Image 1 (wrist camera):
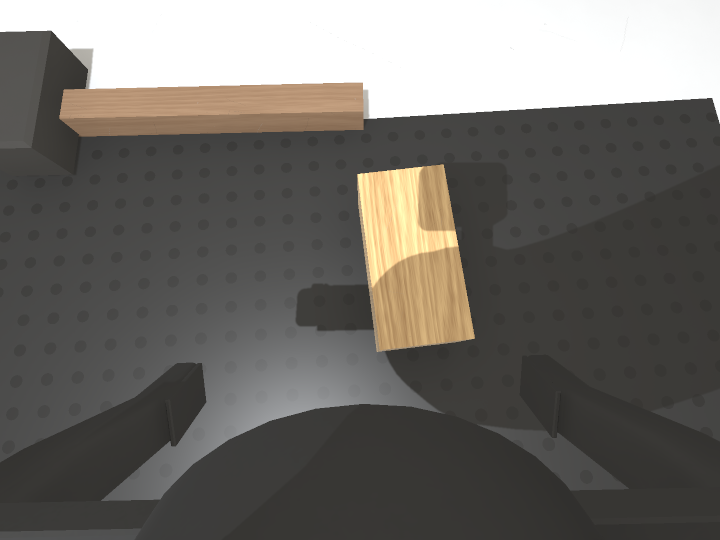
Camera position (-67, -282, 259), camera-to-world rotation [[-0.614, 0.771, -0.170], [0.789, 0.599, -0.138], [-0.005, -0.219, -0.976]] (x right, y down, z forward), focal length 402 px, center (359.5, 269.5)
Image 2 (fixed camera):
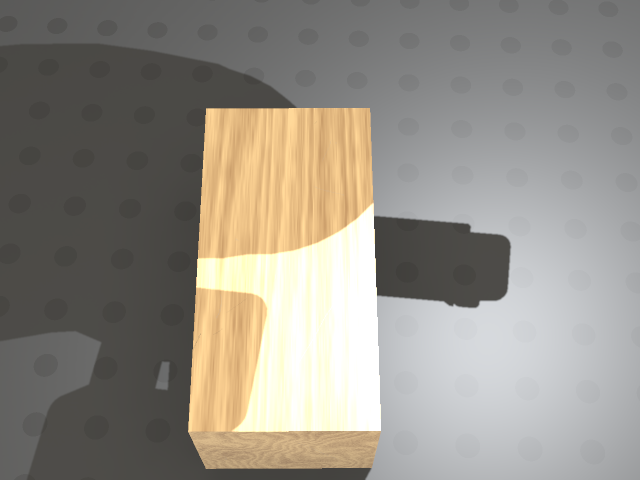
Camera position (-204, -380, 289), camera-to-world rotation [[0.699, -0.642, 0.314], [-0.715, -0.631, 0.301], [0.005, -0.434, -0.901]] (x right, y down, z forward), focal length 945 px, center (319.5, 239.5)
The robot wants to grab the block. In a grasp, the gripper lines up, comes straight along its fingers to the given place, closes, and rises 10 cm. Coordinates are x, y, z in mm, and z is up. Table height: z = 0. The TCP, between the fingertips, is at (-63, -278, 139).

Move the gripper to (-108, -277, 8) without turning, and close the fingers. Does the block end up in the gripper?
Yes

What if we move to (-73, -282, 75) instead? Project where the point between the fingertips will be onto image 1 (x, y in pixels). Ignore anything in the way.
(370, 348)

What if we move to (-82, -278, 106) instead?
(394, 332)
